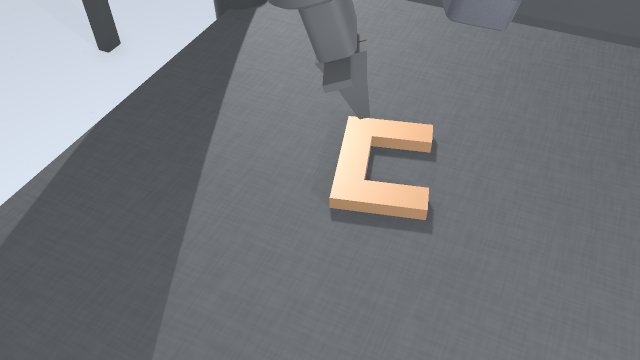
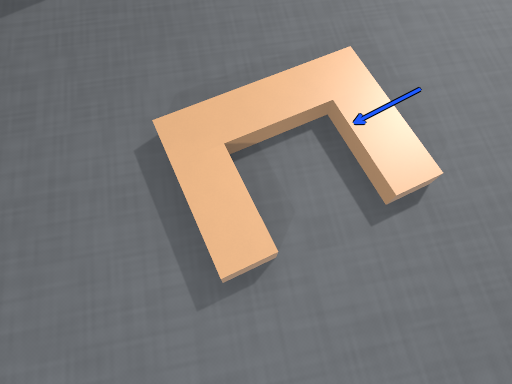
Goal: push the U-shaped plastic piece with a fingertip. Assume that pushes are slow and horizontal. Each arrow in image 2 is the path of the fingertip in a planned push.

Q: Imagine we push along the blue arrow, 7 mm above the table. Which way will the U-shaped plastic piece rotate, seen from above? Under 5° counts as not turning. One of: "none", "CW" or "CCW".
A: none
